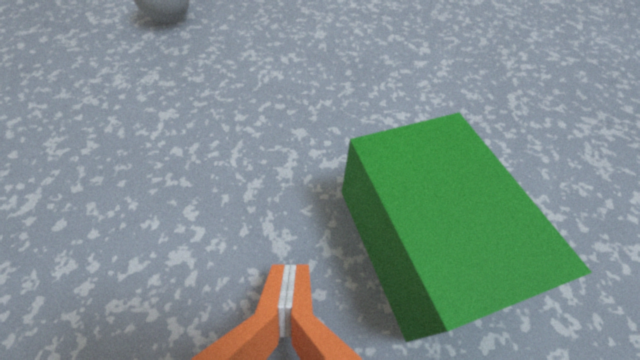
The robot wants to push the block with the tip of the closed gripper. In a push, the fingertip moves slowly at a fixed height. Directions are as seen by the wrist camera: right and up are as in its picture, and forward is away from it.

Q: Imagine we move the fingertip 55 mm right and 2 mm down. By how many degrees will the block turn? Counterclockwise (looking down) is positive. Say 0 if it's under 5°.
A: 24

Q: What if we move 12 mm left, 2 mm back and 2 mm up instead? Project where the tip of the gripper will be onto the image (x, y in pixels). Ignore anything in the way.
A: (262, 276)

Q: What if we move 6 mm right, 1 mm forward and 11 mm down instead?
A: (303, 302)
